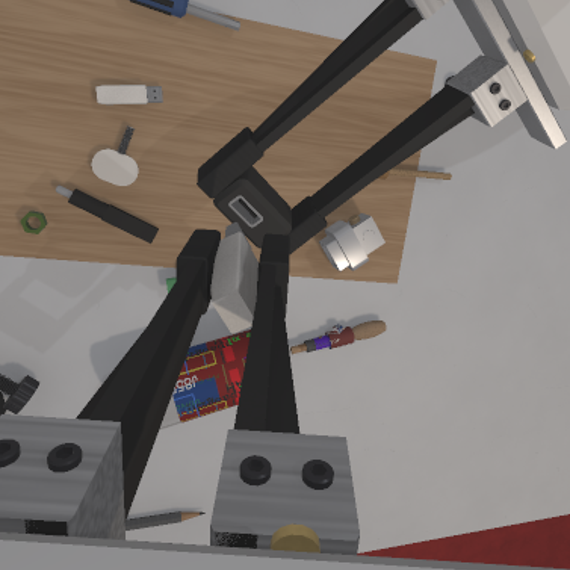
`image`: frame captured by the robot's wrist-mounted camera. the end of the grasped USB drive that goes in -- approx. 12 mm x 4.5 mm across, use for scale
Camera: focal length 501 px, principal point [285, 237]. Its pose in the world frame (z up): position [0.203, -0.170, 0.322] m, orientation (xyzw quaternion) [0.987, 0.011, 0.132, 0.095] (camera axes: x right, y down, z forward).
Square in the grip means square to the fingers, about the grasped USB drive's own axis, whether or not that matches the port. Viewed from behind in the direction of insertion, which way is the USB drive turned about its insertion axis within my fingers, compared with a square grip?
Anticlockwise

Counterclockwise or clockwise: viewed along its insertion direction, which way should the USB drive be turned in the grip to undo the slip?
It should be turned clockwise in the grip.

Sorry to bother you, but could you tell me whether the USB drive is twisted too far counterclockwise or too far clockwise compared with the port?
Clockwise

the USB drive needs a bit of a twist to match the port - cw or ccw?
ccw

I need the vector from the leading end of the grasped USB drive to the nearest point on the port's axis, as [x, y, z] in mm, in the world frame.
[1.2, 0.5, 0.6]

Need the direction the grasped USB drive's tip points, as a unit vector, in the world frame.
[0.18, 0.25, -0.95]

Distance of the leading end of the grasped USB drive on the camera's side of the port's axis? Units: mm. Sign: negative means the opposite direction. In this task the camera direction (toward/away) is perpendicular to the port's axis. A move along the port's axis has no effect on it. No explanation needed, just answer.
-0.8

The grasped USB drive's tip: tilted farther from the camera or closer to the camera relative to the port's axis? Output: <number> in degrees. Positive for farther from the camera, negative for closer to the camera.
+9

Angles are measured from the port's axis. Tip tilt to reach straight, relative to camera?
9° toward the camera.

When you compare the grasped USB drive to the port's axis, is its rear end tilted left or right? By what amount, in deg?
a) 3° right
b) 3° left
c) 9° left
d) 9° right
a

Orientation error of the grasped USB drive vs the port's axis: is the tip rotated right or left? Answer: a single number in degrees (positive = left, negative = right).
+3

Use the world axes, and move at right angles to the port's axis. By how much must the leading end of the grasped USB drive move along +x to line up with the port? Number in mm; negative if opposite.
+1.2
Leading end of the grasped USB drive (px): [238, 237]
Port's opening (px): [246, 211]
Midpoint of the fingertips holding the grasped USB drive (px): [241, 256]
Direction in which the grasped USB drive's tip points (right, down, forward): [-0.06, -0.43, 0.90]
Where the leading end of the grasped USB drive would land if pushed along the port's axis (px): [242, 212]
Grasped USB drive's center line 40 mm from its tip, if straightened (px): [227, 312]
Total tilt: 10°
